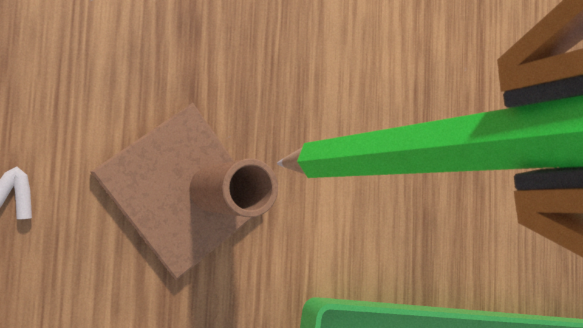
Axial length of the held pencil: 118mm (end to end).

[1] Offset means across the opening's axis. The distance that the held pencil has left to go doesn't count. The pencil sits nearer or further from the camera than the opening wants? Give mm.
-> Nearer, 1.1 mm.
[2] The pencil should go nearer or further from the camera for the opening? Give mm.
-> Further, 1.1 mm.
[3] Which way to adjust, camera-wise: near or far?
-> Far.
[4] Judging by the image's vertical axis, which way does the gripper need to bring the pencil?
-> Down
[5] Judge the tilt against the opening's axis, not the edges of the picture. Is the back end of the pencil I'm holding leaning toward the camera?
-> No.
